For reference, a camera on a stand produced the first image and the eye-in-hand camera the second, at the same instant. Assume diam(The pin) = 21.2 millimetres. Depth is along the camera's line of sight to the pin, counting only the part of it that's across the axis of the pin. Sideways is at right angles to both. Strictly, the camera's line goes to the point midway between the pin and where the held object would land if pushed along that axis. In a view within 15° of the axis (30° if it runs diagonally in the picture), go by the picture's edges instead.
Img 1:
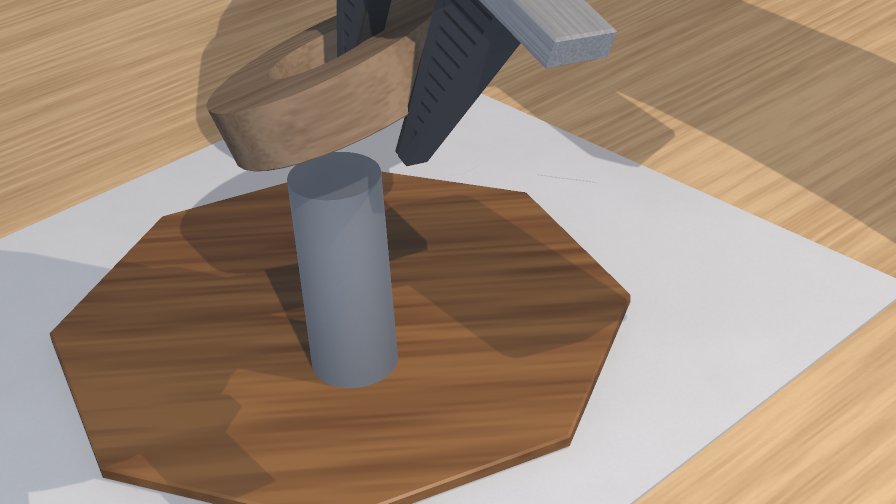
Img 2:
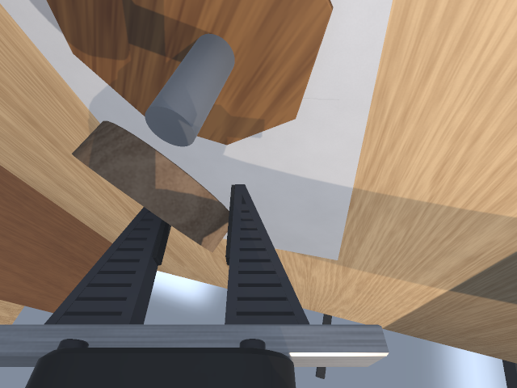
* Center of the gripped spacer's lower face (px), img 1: (352, 105)
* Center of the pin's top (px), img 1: (334, 175)
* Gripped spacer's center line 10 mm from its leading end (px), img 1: (332, 63)
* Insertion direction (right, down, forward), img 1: [0.05, 0.83, 0.56]
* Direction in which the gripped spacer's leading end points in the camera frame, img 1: [0.41, 0.84, 0.37]
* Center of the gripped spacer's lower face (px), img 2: (173, 176)
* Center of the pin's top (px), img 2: (170, 128)
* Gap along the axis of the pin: 22.6 mm
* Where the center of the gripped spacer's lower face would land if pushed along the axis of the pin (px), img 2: (197, 132)
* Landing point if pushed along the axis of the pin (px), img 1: (362, 196)
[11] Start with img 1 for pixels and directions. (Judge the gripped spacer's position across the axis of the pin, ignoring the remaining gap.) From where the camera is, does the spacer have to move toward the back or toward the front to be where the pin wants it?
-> back
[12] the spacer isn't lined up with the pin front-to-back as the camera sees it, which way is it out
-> forward, toward the camera
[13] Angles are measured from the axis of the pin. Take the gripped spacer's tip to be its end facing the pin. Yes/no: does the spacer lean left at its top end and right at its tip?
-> yes
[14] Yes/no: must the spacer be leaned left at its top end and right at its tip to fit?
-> no
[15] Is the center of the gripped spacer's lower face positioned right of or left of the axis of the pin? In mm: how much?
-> Right, 5.7 mm
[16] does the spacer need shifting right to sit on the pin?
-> no
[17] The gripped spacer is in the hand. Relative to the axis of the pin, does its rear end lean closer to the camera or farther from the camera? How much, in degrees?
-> Farther, 13°
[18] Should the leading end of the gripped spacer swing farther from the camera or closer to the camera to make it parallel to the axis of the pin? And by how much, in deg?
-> Farther, 13°
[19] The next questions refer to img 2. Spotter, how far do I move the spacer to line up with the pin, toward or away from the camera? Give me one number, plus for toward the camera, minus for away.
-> -6.8 mm
